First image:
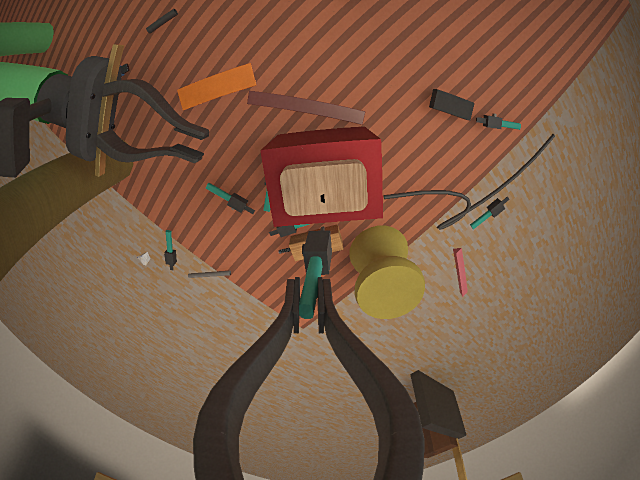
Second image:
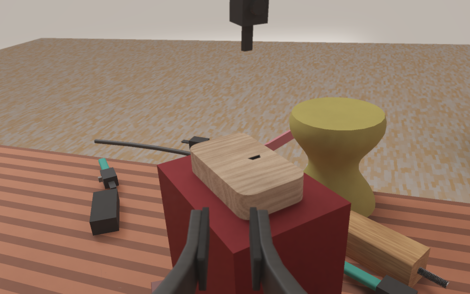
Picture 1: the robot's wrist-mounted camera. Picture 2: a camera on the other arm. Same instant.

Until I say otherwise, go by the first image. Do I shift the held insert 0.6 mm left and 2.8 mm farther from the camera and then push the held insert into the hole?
Not yet. Swing the held insert's tail end 5° right, pivoting on its tip. Then make that move, and slide it straight in.
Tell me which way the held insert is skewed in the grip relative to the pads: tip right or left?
Right
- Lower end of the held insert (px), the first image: (323, 230)
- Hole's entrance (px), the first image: (322, 198)
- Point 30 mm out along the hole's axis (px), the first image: (322, 212)
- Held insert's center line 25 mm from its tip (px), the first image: (318, 250)
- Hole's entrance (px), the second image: (255, 157)
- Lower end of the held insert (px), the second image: (247, 50)
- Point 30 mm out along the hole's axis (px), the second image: (254, 111)
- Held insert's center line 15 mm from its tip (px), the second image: (248, 21)
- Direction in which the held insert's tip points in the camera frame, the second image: [-0.01, 0.85, 0.52]
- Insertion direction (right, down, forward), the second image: [0.05, 0.89, 0.45]
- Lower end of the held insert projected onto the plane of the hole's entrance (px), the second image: (250, 158)
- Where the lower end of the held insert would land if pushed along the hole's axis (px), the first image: (323, 195)
